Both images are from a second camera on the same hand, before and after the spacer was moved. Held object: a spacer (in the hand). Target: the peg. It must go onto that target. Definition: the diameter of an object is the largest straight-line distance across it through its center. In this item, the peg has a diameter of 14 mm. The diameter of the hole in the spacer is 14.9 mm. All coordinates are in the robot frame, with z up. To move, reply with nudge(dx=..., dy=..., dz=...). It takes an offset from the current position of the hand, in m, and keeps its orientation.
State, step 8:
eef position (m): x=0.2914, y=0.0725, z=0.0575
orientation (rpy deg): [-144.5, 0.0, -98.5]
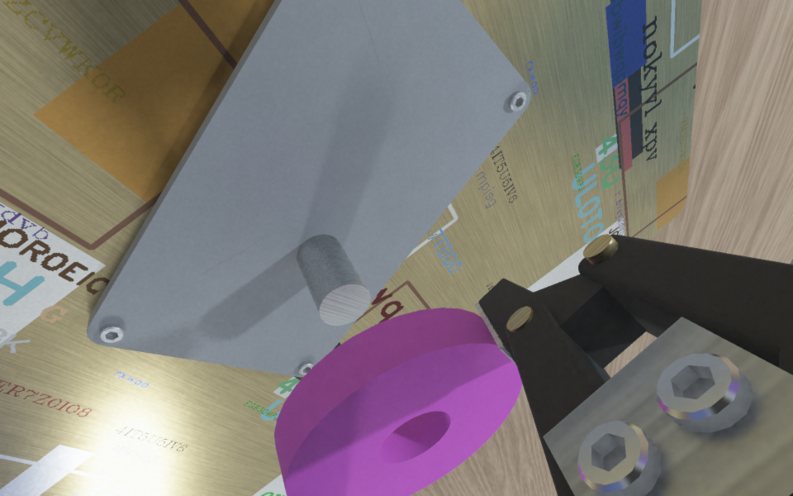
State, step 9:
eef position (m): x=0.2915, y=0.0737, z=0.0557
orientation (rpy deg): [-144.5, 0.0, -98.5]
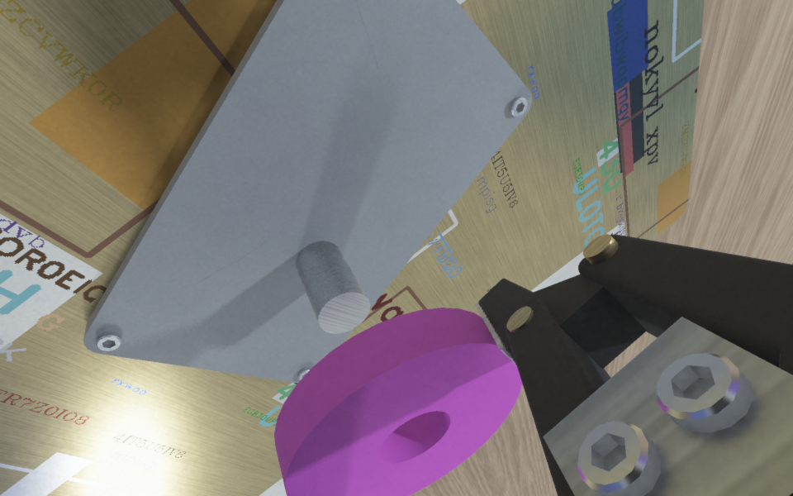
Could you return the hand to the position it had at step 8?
nudge(dx=-0.0001, dy=-0.0012, dz=0.0018)

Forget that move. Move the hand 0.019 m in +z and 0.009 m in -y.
nudge(dx=0.0000, dy=-0.0090, dz=0.0190)

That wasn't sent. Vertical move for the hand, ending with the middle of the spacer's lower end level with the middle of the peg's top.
nudge(dx=0.0000, dy=0.0000, dz=-0.0295)
